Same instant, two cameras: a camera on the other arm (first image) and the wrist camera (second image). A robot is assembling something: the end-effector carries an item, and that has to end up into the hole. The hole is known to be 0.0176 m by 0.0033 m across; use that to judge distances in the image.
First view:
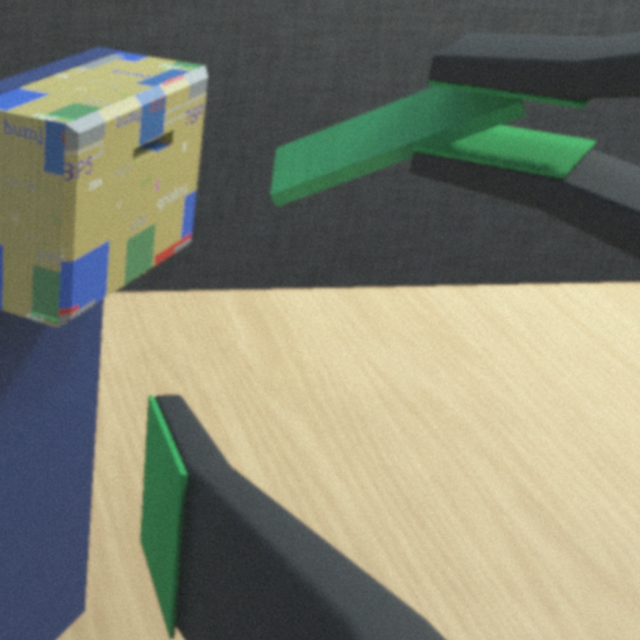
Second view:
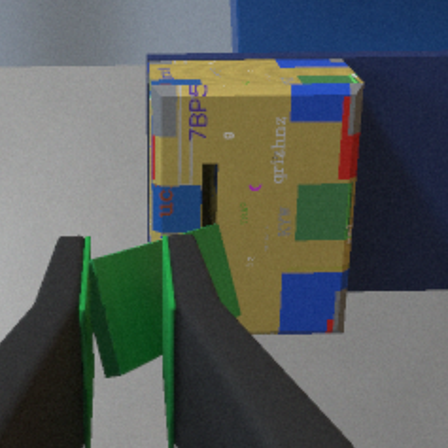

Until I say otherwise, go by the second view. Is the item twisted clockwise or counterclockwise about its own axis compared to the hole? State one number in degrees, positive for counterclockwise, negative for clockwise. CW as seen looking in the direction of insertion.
19
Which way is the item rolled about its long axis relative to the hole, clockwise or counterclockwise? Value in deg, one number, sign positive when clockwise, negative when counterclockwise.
-19
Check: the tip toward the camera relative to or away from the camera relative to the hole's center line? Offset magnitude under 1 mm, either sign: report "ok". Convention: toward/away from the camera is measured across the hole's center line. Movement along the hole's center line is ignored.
Away
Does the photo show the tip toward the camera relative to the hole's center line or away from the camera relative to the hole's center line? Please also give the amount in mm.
2.4 mm away
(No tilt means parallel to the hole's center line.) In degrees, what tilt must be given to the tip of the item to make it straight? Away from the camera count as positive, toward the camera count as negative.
-21°
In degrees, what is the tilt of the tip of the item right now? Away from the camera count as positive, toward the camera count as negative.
+21°
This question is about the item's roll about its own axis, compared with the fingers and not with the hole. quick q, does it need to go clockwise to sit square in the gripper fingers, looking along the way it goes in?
yes
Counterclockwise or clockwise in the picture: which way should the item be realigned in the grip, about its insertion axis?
clockwise
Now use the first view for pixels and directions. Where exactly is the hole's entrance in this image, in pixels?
(153, 146)
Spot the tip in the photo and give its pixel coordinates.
(276, 177)
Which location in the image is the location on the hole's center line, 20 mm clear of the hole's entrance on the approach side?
(239, 164)
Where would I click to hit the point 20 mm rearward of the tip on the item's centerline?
(375, 139)
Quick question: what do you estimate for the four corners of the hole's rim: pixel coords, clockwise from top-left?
(133, 149), (173, 129), (172, 144), (132, 164)
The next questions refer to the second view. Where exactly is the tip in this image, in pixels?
(223, 270)
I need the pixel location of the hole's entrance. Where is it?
(209, 203)
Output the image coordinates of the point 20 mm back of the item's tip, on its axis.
(175, 289)
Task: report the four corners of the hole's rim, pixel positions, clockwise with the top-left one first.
(202, 163), (218, 163), (216, 242), (200, 242)
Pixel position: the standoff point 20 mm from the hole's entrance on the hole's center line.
(217, 239)
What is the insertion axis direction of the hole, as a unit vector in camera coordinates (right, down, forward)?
[-0.02, -0.40, 0.92]
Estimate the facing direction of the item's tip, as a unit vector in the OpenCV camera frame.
[0.47, -0.14, 0.87]
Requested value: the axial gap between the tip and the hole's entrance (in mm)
29.2
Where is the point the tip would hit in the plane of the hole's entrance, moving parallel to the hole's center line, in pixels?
(210, 213)
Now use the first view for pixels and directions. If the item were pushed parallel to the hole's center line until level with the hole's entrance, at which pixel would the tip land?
(148, 150)
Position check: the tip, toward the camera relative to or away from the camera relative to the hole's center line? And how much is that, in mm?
2.1 mm toward
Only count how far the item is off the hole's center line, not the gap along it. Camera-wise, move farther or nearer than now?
Farther
